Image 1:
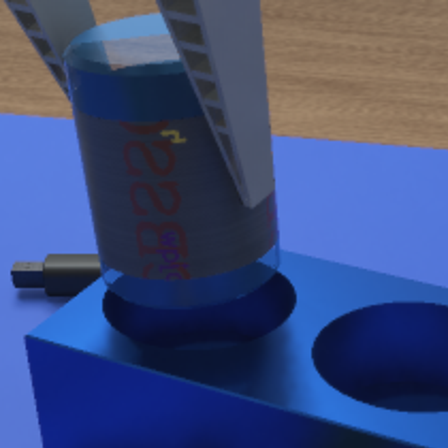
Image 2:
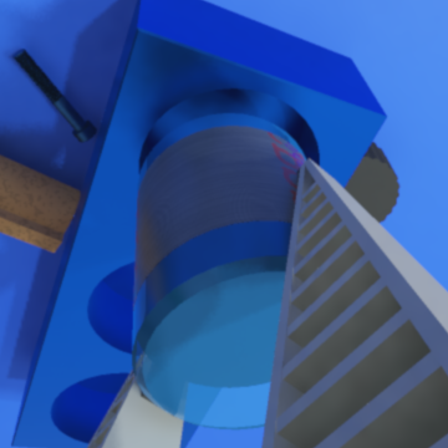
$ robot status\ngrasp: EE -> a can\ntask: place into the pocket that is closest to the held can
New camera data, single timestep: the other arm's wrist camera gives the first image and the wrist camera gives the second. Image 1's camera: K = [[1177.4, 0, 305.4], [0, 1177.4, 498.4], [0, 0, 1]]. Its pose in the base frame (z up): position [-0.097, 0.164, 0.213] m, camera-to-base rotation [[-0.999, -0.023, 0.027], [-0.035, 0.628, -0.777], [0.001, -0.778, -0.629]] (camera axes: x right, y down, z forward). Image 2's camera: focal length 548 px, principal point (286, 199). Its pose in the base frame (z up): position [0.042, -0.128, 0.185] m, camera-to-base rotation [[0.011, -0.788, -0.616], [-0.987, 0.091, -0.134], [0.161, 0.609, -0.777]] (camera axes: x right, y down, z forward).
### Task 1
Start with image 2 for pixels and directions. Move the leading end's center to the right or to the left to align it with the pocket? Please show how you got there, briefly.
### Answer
Leading end at (225, 188), pocket at (231, 170)
Gap along the axis ≈ 10.3 mm
Pushed straight in, it lands at (223, 168)
Its miss has a component of 8.3 px to the left
Scale that way ≈ 3.25 px/mm
Offset = 8.3 / 3.25 = 2.6 mm
=> right
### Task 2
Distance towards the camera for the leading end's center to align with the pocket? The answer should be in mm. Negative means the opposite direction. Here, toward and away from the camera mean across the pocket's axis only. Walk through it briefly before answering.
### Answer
Image 2: leading end at (225, 188), pocket at (231, 170)
Image 1: leading end at (192, 271), pocket at (199, 298)
Let g be the gap along the axis, d the offset away from image 2's camera, and s the offset to the right in image 2
s ≈ -2.6 mm
In image 2 it looks 4.8 mm out along the axis: 0.57 g + 0.82 d + 0.01 s = 4.8
In image 1 it looks 7.8 mm out along the axis: 0.87 g - 0.04 d + 0.49 s = 7.8
Solving: g = 10.4 mm, d = -1.3 mm
=> -1.3
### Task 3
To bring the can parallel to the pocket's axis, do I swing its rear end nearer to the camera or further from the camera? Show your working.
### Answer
Leading end at (225, 188)
50 mm back along its center line: (250, 310)
If it were straight, that would be at (242, 321)
The difference has a component of 9.1 px nearer to the camera
At about 2.96 px/mm, that's 9.1 / 2.96 = 3.1 mm
Its rear end leans asin(3.1 / 50) = 4° that way, so its leading end points further from the camera
=> further
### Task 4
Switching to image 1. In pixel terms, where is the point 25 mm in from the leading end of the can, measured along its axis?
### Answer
(181, 185)
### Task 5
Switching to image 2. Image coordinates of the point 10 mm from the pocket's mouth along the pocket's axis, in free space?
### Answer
(234, 189)
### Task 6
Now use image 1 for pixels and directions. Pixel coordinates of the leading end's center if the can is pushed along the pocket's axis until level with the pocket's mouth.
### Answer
(194, 303)
